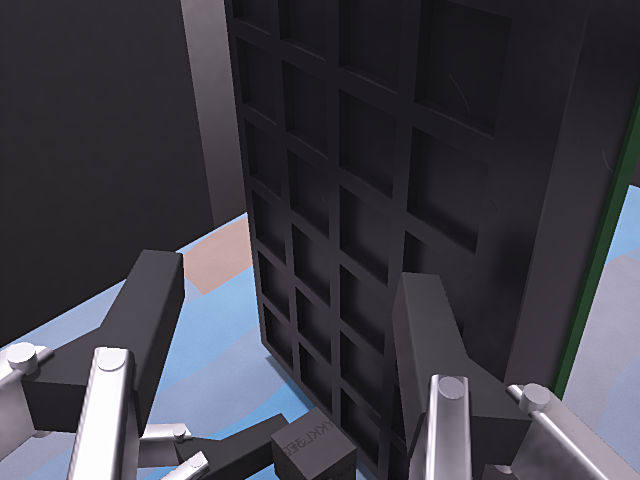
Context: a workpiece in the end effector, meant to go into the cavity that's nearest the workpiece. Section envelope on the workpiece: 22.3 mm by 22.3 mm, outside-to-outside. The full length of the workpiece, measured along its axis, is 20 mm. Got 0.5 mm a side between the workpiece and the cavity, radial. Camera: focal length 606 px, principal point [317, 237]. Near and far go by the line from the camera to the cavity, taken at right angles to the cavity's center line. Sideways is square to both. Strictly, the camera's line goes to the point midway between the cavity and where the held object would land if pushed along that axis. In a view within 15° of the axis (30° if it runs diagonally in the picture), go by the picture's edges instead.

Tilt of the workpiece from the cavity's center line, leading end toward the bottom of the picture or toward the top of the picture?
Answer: up

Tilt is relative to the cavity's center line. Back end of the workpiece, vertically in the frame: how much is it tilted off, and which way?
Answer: 3°, down

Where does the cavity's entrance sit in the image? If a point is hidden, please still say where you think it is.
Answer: [358, 427]

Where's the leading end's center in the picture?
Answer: [336, 445]

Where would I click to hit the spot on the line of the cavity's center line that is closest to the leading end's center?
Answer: [334, 442]

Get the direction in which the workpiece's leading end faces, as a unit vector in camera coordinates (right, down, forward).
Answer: [0.79, -0.37, 0.48]

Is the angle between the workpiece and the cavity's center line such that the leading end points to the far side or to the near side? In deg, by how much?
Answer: far side, 2°

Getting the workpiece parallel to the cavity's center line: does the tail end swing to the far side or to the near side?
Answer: far side

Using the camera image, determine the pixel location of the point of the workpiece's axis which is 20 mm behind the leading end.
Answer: [291, 476]

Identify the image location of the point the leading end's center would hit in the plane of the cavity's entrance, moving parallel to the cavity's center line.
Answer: [360, 431]

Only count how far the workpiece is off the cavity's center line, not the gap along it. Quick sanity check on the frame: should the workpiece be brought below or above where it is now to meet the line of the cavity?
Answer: Above

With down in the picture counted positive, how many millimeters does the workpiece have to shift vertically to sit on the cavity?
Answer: -1.3 mm

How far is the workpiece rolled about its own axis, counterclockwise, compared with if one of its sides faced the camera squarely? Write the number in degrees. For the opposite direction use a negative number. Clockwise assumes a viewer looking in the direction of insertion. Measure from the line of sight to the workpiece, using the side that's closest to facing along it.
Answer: 30

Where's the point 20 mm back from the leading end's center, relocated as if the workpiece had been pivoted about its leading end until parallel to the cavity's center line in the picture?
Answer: [289, 474]
